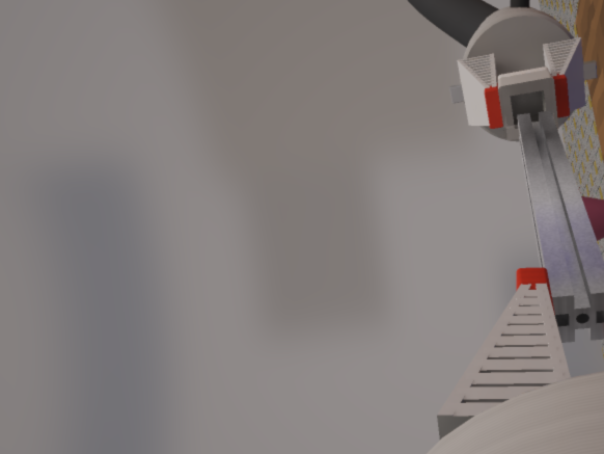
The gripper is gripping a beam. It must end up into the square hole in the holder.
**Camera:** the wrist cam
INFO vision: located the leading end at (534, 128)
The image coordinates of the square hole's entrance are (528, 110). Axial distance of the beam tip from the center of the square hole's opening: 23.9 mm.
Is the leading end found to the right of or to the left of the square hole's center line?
right
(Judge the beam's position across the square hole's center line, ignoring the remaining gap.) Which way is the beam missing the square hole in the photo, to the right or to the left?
It's missing it to the right.
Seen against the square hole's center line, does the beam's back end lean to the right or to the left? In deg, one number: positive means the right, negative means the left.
+1
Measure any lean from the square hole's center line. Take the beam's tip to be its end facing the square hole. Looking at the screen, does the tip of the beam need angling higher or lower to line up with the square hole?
Lower
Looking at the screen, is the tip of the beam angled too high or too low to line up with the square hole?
Too high
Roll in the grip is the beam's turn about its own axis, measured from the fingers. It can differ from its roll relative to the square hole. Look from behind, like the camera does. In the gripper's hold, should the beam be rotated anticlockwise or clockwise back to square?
It should be rotated clockwise by 5 degrees.
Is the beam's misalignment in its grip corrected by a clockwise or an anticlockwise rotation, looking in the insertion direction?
Clockwise
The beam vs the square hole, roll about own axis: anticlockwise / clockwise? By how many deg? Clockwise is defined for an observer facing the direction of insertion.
clockwise, 3°
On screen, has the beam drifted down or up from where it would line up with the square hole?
Down
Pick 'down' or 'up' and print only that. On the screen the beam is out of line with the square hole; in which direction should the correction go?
up
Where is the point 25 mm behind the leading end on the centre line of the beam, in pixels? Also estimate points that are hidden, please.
(540, 150)
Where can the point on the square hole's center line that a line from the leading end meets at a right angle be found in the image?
(531, 123)
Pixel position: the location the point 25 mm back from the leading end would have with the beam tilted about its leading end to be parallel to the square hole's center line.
(539, 145)
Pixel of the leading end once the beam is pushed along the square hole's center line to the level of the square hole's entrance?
(531, 115)
